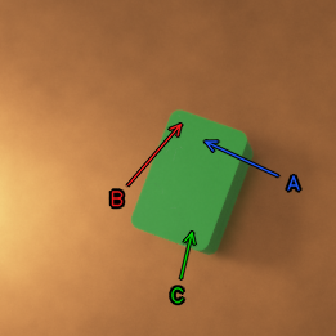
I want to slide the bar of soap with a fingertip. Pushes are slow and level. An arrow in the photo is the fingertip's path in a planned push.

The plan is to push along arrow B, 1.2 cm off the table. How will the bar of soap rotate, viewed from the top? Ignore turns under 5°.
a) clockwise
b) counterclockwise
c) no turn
a
